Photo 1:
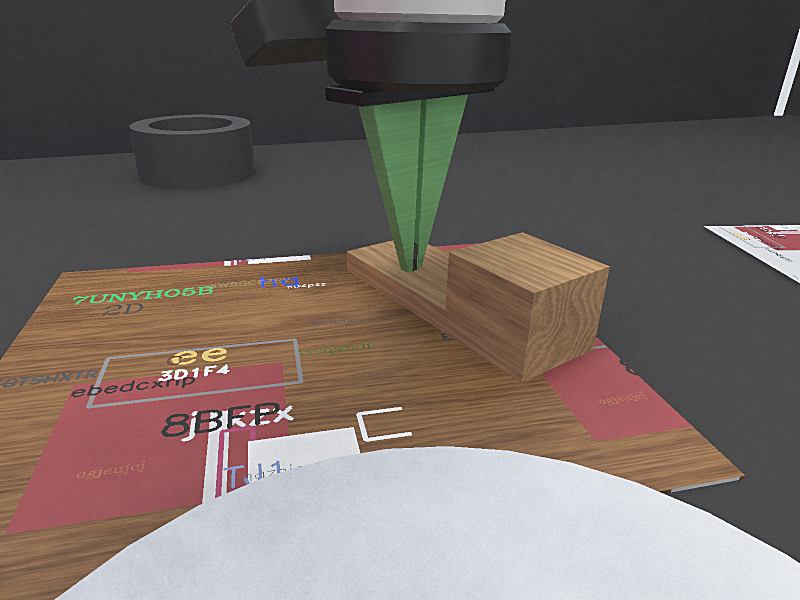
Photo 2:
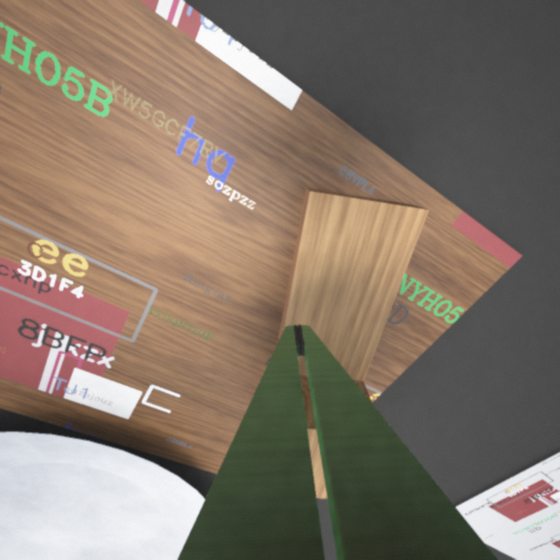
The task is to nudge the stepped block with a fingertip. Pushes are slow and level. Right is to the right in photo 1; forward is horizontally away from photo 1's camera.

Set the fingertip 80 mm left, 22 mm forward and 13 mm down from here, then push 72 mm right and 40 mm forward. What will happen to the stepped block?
It slides, and turns clockwise by about 20° (seen from above).
